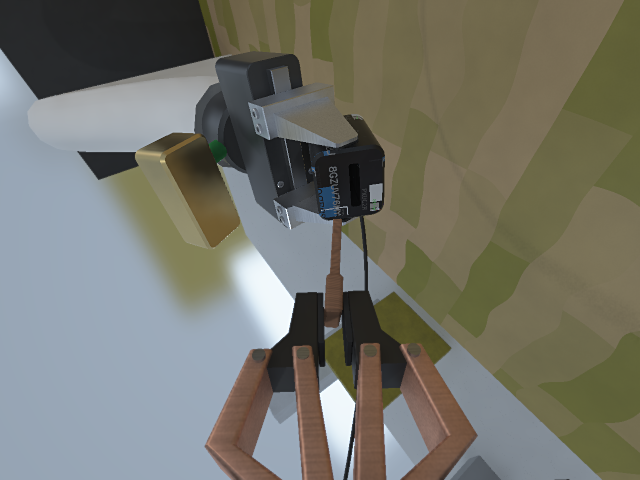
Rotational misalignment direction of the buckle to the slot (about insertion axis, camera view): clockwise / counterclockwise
clockwise

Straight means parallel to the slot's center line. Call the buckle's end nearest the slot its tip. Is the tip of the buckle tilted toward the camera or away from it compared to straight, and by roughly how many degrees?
Toward the camera, 18.8°

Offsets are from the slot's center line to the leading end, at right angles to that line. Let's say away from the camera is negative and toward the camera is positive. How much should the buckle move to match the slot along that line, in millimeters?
+12 mm

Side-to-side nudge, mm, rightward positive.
15 mm

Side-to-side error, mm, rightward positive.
-15 mm

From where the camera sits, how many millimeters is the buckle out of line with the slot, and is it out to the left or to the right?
15 mm, to the left

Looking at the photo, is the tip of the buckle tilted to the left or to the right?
To the right.
